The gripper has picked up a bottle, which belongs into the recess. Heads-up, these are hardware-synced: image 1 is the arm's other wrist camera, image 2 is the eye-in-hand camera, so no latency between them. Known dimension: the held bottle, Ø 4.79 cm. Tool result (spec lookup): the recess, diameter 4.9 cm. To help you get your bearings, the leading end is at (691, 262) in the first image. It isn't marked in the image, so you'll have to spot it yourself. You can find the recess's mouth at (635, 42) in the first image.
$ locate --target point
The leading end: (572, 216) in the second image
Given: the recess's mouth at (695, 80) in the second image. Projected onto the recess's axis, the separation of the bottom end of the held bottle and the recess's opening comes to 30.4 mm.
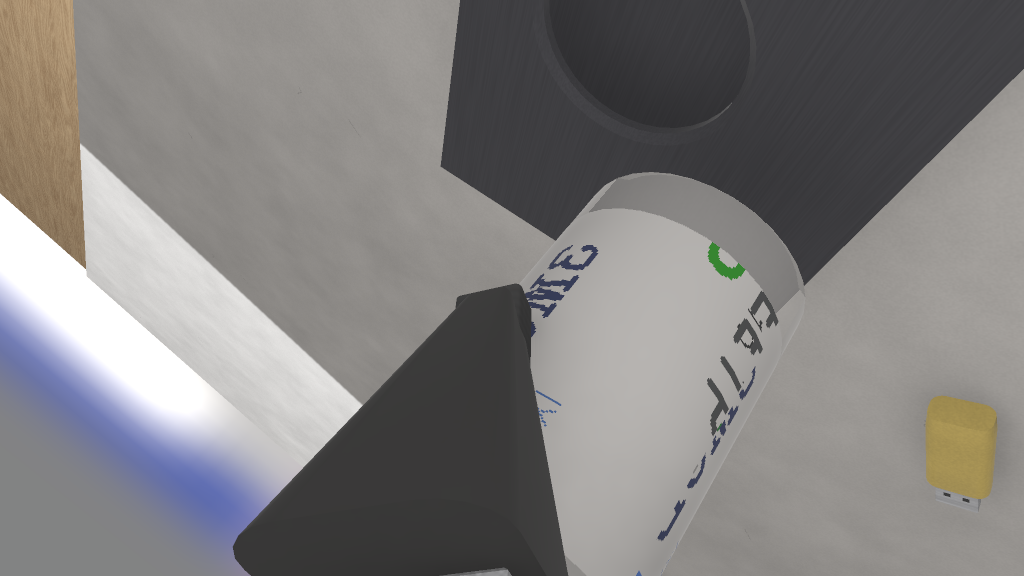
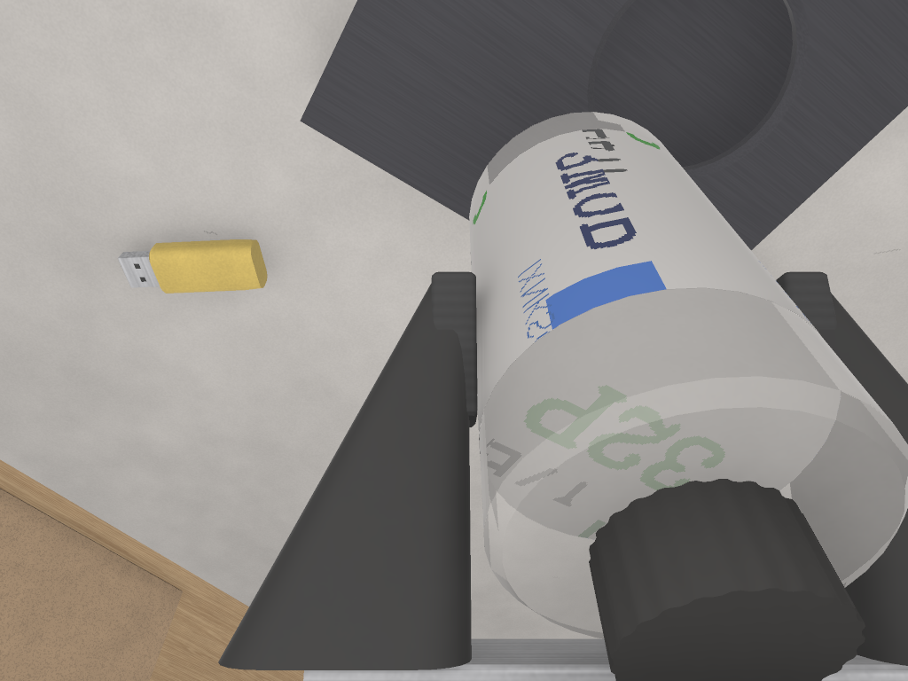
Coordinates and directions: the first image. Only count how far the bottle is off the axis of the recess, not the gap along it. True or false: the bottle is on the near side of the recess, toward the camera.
False
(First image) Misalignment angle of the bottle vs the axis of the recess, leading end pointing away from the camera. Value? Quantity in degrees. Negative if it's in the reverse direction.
-1
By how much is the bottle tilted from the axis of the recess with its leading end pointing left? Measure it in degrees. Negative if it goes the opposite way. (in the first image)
-1
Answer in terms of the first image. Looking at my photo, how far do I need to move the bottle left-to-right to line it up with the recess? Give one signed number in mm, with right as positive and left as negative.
-37.4 mm
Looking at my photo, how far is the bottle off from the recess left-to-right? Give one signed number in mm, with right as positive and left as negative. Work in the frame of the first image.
+37.4 mm
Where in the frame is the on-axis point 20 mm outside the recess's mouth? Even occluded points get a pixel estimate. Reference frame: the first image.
(589, 92)
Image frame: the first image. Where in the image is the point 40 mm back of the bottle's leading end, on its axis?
(589, 407)
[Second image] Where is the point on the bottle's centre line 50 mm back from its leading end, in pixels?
(621, 349)
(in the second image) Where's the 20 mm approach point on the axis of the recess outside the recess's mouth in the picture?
(723, 105)
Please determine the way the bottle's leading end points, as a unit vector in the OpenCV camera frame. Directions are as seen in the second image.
[0.00, -0.60, 0.80]
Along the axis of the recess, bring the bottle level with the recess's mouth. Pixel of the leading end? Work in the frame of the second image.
(555, 164)
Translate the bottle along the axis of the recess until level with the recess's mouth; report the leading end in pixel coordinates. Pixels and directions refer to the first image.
(748, 173)
